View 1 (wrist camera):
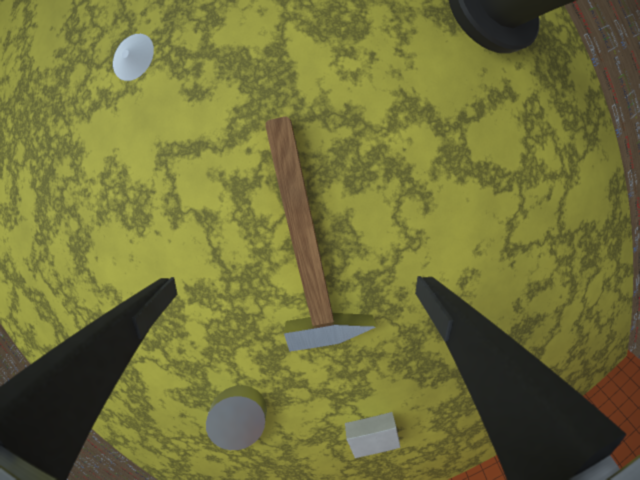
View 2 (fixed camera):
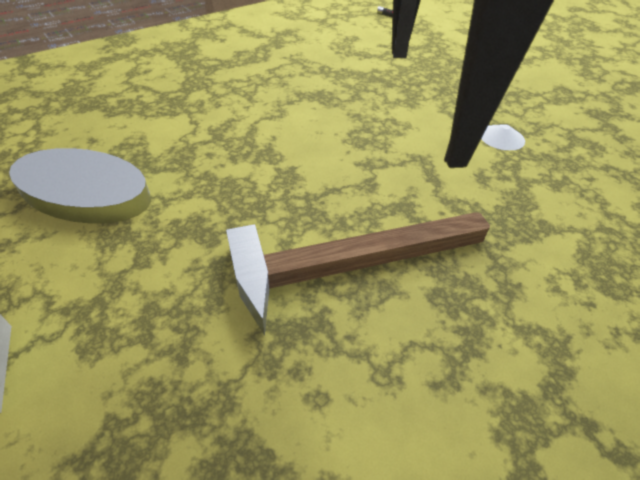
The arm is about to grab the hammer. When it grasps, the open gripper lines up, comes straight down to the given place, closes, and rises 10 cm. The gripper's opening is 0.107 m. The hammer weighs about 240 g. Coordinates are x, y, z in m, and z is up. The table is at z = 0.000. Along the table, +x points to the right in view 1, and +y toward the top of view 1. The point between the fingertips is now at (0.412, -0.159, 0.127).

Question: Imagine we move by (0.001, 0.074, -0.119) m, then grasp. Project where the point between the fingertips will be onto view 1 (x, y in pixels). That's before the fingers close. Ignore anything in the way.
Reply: (303, 125)

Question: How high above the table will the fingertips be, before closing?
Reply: 0.008 m

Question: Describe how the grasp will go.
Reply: It swings in the fingers, since they grip too far from its center of mass.
